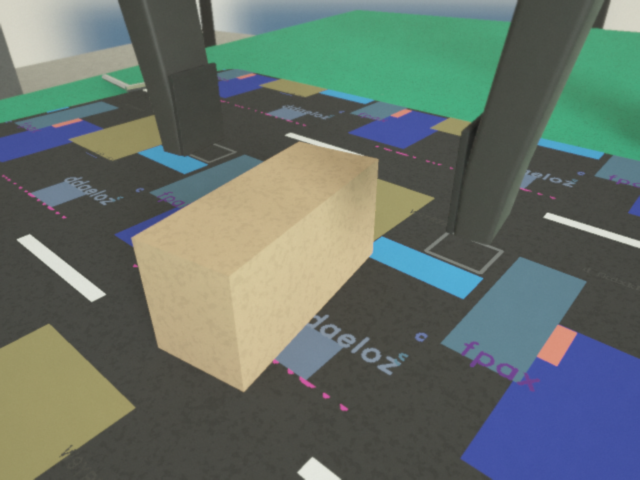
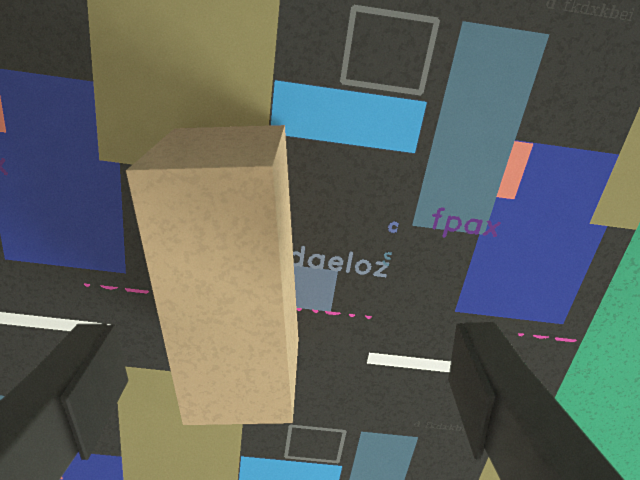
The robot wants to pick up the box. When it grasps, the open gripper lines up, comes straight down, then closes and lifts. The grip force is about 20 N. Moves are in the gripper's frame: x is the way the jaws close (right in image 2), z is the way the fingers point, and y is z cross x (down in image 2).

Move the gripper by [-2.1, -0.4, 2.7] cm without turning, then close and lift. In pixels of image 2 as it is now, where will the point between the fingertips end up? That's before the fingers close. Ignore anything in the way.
[228, 287]

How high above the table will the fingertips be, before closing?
2.9 cm

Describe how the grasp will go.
It's held firmly, and lifts cleanly.
